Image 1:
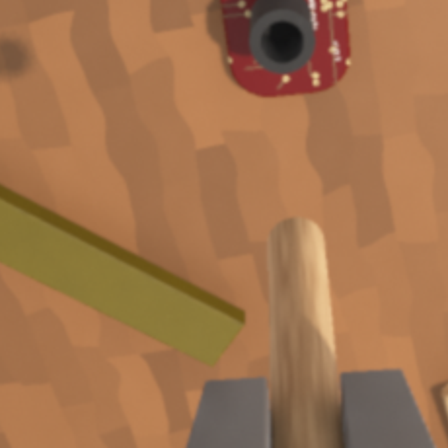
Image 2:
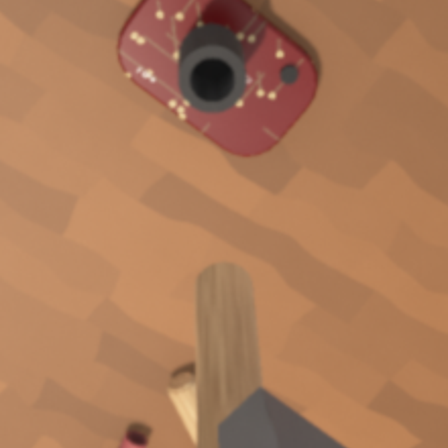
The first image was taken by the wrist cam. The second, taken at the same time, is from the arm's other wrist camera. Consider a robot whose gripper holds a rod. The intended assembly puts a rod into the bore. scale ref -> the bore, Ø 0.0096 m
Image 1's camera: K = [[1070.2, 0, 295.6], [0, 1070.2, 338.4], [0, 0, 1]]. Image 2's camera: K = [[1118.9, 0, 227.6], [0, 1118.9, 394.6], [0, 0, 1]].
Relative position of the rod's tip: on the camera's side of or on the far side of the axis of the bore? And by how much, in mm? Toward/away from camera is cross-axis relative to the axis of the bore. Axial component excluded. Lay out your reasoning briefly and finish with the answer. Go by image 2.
Image 2: tip at (223, 284), bore at (212, 80)
Image 1: tip at (295, 238), bore at (282, 42)
Let g be the gap along the axis, d the offset away from image 2's camera, and s the offset to the right in image 2
s ≈ -0.2 mm
In image 2 it looks 28.8 mm out along the axis: 0.33 g + 0.94 d = 28.8
In image 1 it looks 29.1 mm out along the axis: 0.34 g - 0.66 d - 0.67 s = 29.1
Solving: g = 86.0 mm, d = 0.4 mm
Answer: Far side, 0.4 mm
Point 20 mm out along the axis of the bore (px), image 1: (284, 76)
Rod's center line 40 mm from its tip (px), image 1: (305, 401)
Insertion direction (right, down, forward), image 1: [-0.03, -0.58, 0.82]
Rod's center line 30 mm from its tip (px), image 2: (230, 404)
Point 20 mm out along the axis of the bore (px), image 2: (214, 115)
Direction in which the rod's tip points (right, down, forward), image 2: [-0.03, -0.58, 0.82]
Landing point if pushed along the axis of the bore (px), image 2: (211, 80)
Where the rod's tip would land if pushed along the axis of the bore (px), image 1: (283, 42)
